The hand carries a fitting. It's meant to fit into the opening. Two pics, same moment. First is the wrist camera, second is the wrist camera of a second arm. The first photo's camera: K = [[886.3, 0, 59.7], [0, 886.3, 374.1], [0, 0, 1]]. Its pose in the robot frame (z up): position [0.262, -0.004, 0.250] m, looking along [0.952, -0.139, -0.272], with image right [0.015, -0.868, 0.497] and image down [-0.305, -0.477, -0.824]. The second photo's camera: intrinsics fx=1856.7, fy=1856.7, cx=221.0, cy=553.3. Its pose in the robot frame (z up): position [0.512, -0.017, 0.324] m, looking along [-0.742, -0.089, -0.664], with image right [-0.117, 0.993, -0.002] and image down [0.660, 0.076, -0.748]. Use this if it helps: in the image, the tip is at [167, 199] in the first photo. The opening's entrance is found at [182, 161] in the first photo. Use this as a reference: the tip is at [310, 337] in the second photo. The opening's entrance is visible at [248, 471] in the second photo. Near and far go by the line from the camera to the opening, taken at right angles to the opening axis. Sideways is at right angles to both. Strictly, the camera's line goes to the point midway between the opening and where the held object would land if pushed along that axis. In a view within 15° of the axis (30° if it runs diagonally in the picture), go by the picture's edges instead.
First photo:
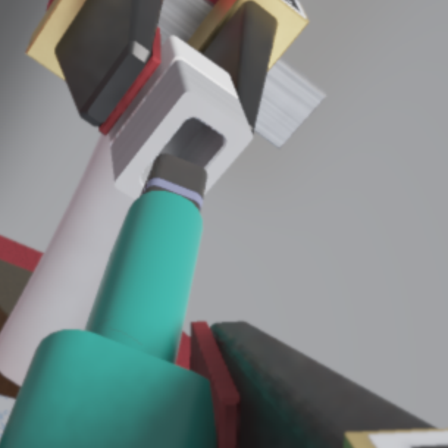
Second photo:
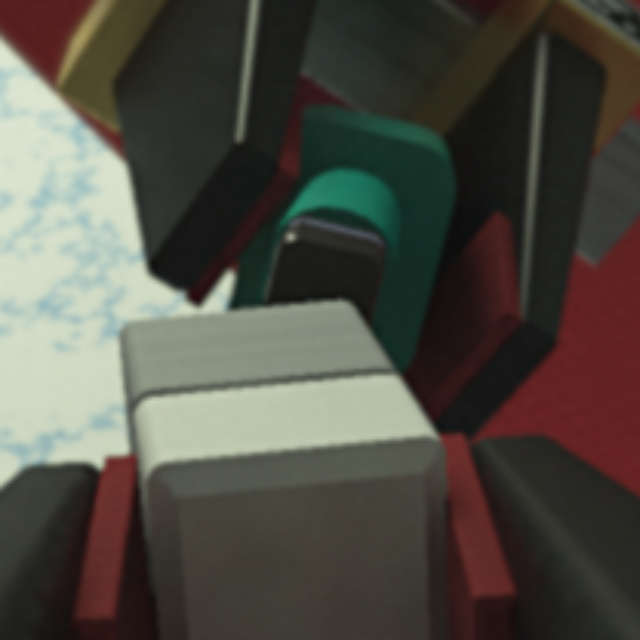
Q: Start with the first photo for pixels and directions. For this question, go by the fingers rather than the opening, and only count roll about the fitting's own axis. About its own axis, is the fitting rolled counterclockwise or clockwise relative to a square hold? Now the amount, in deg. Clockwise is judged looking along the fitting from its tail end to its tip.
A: clockwise, 20°

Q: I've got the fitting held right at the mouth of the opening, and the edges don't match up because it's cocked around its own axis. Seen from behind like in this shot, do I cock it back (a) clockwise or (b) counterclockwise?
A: a

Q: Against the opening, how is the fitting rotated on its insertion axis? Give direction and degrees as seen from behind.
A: Anticlockwise 17°

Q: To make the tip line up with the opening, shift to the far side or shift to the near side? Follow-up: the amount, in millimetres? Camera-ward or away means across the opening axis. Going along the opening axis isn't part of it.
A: far side, 6.7 mm

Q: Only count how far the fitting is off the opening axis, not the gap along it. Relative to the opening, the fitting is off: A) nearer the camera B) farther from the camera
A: A

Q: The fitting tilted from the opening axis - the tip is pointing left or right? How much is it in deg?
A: right, 13°

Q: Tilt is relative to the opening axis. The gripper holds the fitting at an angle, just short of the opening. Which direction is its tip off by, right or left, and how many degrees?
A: Right, 13 degrees

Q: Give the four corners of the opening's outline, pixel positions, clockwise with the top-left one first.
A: [190, 114], [228, 140], [174, 204], [137, 180]

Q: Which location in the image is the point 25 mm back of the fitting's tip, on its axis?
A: [141, 292]

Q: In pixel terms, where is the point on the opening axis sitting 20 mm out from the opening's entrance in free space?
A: [197, 220]

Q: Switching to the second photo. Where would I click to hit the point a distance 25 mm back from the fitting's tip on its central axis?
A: [326, 291]

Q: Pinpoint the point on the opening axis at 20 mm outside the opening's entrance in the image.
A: [216, 378]

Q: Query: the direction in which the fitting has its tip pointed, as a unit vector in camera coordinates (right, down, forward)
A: [-0.10, 0.27, -0.96]

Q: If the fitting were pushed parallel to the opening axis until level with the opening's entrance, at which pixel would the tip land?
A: [363, 436]

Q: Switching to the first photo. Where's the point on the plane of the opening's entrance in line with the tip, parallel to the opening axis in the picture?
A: [153, 131]
